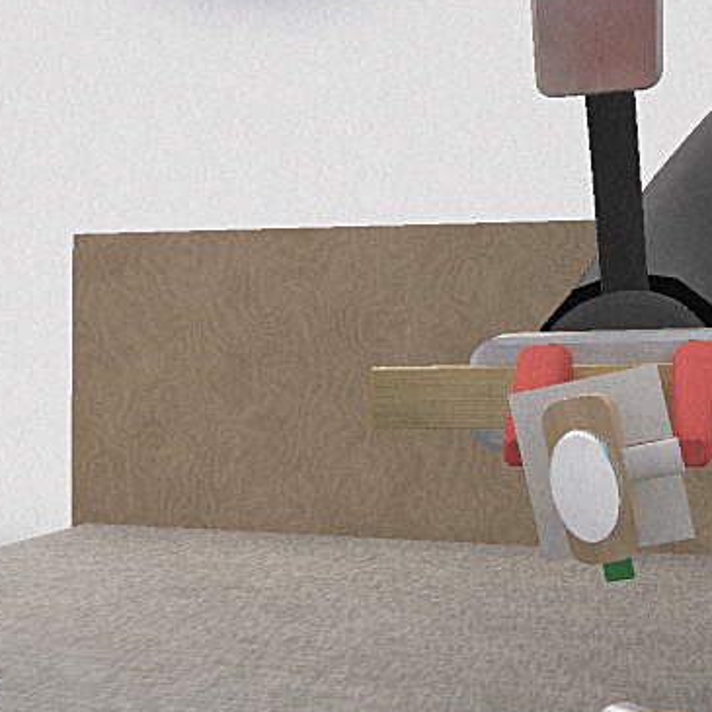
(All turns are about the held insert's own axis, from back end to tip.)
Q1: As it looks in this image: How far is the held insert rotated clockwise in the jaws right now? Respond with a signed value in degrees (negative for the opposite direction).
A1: -12
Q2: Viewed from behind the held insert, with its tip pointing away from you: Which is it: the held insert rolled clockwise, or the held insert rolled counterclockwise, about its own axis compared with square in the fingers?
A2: Clockwise
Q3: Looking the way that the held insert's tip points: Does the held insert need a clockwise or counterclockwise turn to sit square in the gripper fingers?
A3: Counterclockwise
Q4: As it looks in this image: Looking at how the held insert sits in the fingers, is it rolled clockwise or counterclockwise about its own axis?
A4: Counterclockwise
